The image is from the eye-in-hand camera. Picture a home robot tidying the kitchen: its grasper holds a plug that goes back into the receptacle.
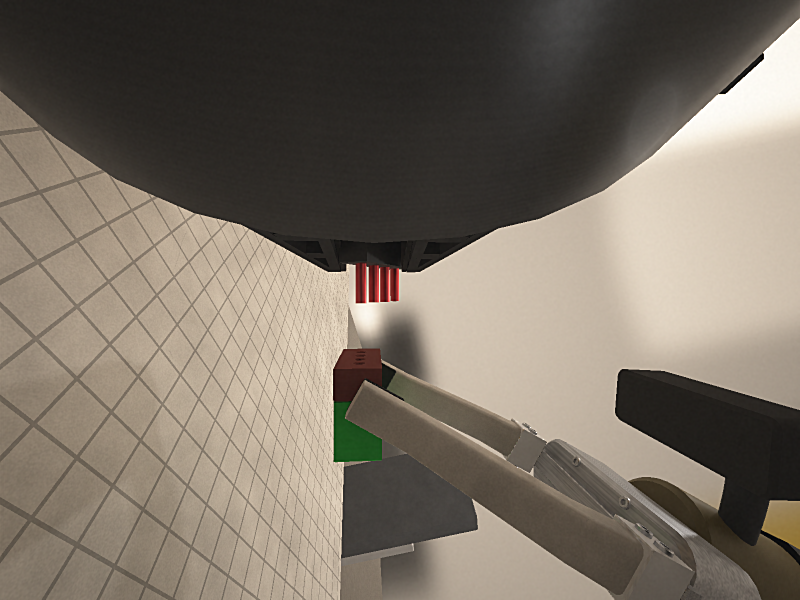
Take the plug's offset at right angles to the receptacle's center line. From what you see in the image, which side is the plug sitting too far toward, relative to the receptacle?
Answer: The right
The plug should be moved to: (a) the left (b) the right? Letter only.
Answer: a
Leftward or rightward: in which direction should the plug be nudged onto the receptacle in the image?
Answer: Leftward
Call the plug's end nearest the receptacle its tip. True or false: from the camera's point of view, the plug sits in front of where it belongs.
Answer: True
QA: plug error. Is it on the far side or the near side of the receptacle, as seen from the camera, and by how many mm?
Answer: Near side, 40.8 mm
